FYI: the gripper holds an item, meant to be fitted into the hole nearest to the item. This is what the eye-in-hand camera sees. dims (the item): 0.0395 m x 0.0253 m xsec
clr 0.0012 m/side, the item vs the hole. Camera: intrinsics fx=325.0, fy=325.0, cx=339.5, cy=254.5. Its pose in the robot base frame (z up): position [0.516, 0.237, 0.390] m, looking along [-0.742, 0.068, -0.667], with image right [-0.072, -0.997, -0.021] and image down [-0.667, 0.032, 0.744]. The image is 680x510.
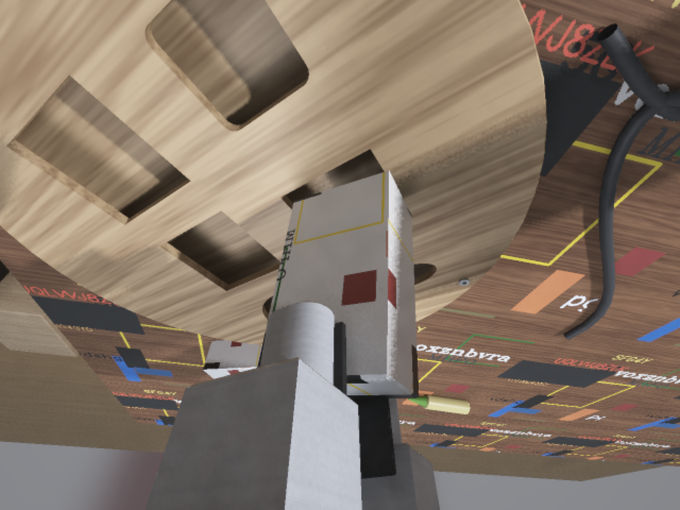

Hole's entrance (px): (341, 199)
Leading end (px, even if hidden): (353, 206)
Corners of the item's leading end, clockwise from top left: (296, 199), (387, 171), (409, 213), (326, 233)
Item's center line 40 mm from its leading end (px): (345, 298)
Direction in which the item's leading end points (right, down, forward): [0.09, -0.84, 0.54]
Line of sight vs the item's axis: 48.6°
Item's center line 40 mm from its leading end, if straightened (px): (354, 288)
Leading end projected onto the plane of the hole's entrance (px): (353, 197)

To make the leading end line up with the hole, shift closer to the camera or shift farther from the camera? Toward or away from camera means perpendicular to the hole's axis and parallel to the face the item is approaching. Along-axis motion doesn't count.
Farther

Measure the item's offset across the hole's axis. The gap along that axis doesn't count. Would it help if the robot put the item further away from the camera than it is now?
Yes

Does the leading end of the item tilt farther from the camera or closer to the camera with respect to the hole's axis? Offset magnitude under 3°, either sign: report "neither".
Closer

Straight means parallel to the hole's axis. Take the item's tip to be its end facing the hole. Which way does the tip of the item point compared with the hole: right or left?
Right

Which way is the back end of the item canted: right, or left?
It's canted left.

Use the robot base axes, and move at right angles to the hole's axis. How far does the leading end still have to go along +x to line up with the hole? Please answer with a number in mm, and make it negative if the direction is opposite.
-1

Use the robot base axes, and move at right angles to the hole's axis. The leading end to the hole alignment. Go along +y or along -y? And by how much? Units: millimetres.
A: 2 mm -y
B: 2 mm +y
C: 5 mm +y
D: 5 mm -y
C

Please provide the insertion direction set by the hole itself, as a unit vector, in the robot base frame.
[0.00, 0.00, -1.00]

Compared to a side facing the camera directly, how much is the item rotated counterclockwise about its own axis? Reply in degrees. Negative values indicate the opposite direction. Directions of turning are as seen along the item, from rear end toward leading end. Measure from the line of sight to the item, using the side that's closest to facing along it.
29.1

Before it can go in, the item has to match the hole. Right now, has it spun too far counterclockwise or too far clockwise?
clockwise

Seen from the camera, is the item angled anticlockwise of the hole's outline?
No
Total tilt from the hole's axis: 9.8°
